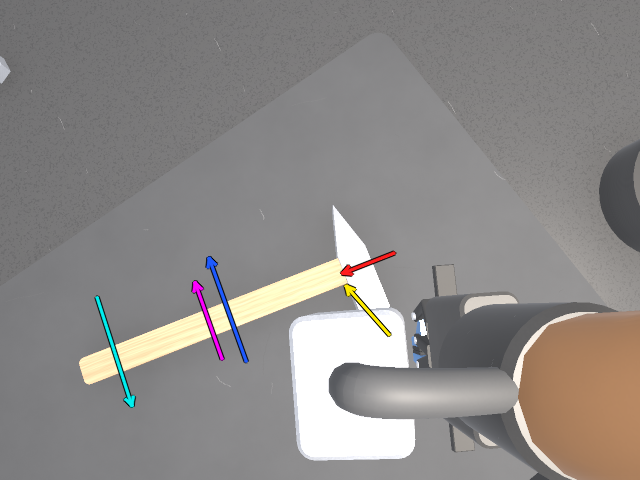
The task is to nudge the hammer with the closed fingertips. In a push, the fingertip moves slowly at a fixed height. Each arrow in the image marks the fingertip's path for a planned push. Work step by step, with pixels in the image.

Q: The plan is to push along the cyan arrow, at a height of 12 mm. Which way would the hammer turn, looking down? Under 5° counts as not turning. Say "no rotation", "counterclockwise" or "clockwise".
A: Center of mass: [338, 276]
Path: [97, 297] to [131, 405]
Looking along the push, its line passes 205 mm right of the center of mass.
Pushing on the right turns it counterclockwise.
Answer: counterclockwise
